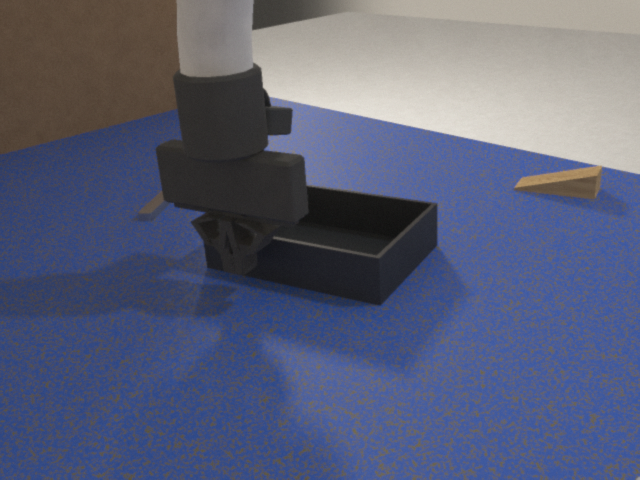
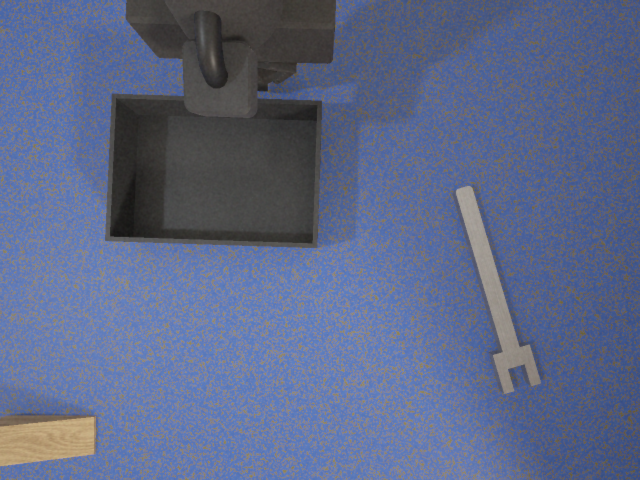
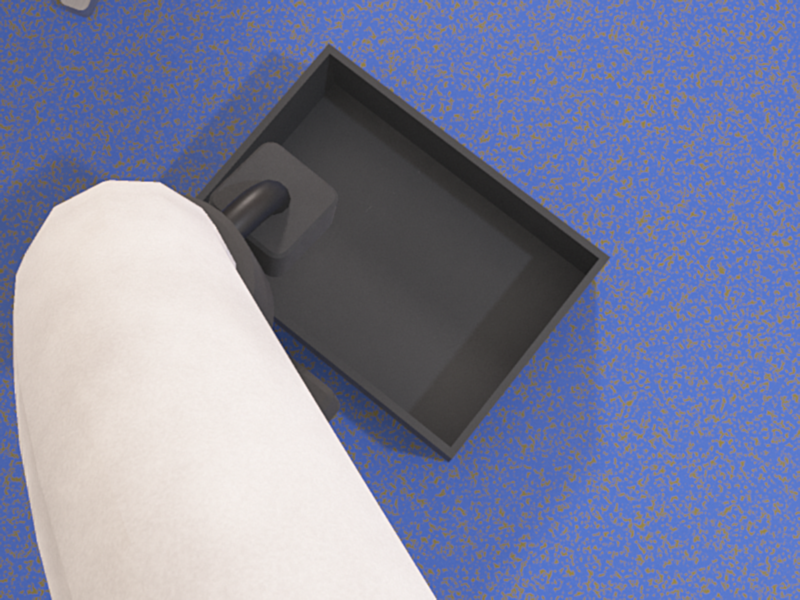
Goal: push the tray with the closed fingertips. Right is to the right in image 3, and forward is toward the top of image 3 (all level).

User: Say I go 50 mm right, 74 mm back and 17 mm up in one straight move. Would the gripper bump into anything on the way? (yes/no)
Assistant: no
